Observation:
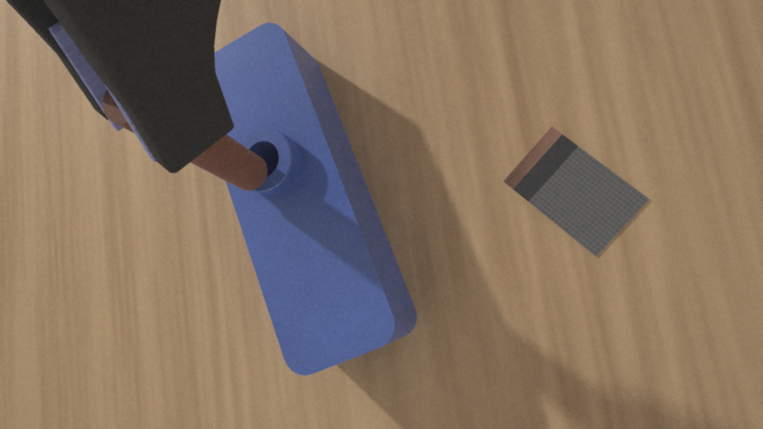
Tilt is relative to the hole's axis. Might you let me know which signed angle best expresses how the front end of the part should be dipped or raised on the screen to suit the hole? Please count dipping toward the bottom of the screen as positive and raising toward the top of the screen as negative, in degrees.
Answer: -7°

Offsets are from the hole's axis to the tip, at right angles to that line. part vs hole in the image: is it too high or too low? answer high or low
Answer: low

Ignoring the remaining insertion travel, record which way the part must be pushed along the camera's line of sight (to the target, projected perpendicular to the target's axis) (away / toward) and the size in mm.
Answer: Toward, 2 mm

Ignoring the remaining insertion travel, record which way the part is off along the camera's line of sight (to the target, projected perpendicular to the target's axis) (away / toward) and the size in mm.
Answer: Away, 2 mm

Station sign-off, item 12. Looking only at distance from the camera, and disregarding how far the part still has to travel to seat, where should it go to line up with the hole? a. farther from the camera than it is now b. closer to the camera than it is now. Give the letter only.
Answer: b
